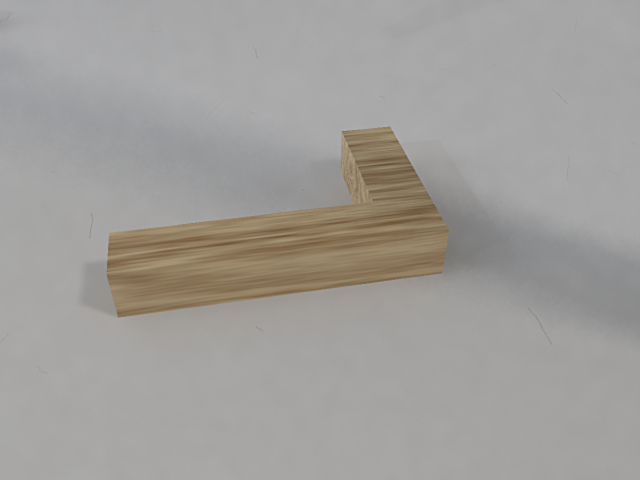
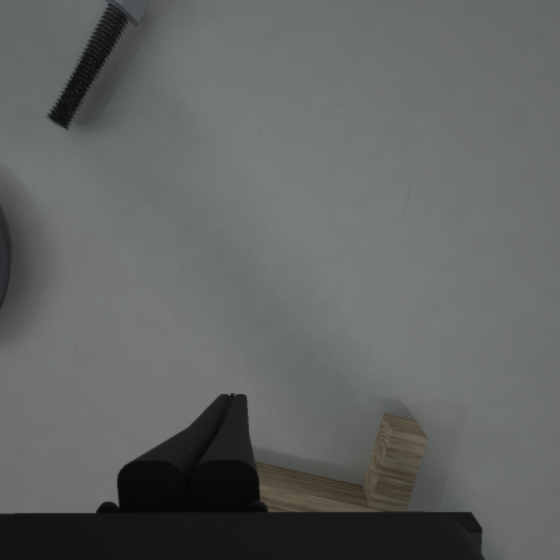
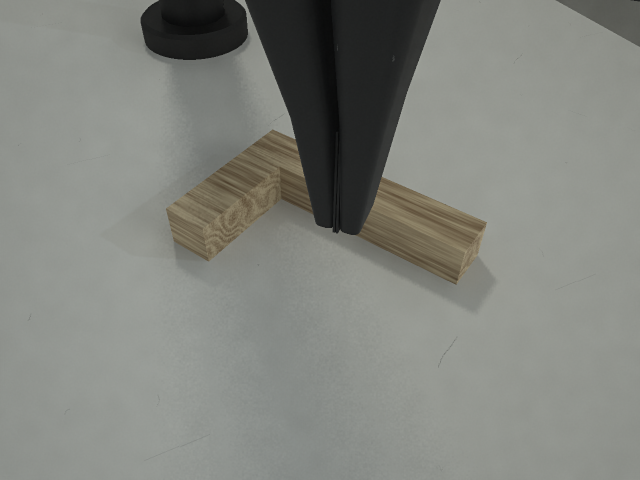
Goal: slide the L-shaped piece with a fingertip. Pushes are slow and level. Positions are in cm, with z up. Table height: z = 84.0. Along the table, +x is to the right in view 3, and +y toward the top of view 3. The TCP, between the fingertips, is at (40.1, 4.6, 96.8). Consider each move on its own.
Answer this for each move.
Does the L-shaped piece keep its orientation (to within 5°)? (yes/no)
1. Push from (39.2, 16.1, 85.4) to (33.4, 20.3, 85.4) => no
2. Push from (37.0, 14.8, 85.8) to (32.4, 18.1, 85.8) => no
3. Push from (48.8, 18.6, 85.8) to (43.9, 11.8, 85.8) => no
